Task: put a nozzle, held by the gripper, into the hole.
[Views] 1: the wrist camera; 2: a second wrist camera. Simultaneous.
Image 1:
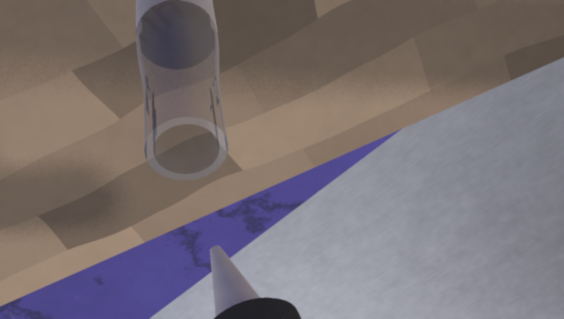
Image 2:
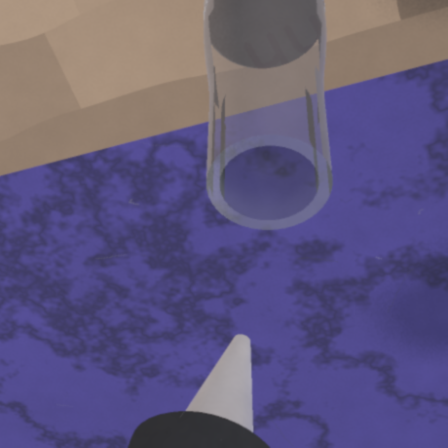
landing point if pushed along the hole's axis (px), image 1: [203, 144]
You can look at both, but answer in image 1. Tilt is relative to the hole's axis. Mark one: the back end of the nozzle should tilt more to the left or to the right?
left
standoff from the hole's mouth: 33.7 mm
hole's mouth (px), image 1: [186, 149]
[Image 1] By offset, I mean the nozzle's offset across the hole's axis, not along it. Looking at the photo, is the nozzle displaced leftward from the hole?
No
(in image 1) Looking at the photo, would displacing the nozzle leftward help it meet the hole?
Yes
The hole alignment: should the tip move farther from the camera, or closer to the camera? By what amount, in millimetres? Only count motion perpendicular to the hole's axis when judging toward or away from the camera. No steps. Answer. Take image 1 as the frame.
farther, 1.1 mm
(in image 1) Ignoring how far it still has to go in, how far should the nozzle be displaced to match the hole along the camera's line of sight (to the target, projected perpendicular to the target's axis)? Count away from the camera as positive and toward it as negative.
+1.1 mm
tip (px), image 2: [242, 340]
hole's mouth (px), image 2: [268, 184]
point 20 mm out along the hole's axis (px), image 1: [191, 208]
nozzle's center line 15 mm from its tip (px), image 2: [218, 422]
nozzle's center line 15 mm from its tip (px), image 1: [237, 305]
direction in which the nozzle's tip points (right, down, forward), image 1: [-0.35, -0.63, 0.70]
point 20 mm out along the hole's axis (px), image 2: [271, 269]
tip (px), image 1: [215, 249]
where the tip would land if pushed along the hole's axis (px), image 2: [242, 186]
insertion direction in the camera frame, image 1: [-0.16, -0.66, 0.73]
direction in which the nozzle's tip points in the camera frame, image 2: [0.34, -0.63, 0.70]
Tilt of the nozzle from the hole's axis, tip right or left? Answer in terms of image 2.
right
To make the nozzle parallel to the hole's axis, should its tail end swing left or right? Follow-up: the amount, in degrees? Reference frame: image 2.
right, 11.4 deg
